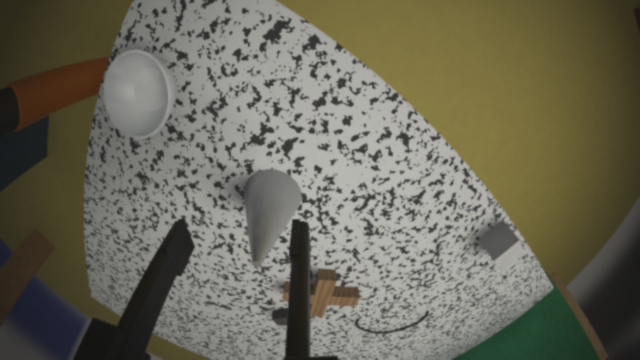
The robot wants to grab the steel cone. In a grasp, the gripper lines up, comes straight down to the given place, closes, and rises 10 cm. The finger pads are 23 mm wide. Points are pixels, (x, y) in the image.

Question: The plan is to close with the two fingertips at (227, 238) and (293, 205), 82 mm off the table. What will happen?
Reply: It slips out as the fingers close.

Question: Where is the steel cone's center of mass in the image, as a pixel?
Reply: (268, 210)
